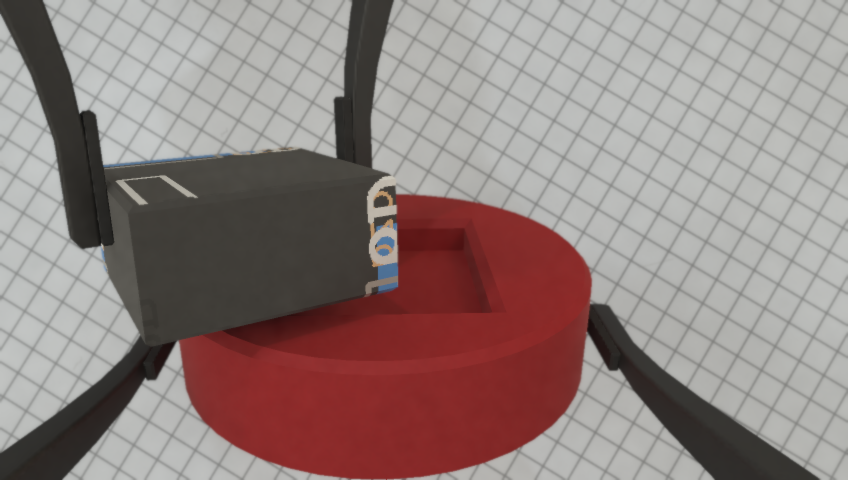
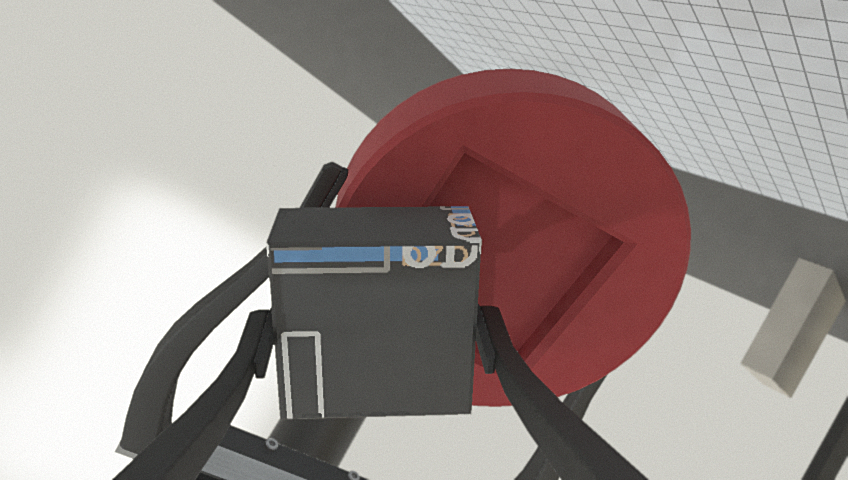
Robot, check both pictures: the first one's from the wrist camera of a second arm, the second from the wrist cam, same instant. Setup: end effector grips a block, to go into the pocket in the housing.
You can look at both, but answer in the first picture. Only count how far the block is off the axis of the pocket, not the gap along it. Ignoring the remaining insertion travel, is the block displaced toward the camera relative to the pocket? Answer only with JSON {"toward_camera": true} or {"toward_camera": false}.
{"toward_camera": true}

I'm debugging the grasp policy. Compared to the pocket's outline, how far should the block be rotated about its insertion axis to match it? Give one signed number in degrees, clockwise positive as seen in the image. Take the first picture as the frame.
30°

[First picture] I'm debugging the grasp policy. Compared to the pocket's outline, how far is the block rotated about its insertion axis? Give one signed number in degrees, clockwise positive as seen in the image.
-30°

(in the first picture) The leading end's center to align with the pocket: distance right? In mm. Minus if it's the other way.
+26.6

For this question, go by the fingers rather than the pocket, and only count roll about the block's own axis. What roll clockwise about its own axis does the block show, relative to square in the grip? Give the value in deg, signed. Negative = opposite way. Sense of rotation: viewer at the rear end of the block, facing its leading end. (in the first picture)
0

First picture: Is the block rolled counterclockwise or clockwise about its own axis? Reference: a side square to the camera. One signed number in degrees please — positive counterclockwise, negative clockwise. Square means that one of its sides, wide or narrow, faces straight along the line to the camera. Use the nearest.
+16

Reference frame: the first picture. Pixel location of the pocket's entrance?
(371, 259)

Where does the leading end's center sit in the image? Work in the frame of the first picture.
(243, 280)

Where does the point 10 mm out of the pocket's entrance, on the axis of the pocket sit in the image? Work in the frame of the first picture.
(370, 217)

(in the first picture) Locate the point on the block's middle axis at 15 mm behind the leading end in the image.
(236, 206)

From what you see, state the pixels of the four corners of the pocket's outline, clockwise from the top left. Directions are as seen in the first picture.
(279, 222), (464, 220), (494, 307), (243, 311)

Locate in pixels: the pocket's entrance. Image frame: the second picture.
(493, 276)

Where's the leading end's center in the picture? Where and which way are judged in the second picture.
(375, 289)

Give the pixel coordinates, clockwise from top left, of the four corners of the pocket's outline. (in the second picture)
(465, 155), (626, 246), (517, 376), (365, 305)

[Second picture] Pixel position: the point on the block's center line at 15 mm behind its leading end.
(375, 319)

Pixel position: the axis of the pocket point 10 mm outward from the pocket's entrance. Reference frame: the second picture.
(498, 298)

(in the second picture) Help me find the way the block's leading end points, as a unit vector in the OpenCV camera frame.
[-0.05, -0.38, 0.92]

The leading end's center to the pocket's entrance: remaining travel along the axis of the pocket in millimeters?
3.0 mm

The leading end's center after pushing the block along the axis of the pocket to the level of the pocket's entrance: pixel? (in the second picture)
(375, 283)

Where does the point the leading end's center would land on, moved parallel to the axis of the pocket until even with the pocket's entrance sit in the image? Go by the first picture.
(244, 294)

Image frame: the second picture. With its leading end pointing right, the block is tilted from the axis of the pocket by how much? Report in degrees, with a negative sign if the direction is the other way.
-3
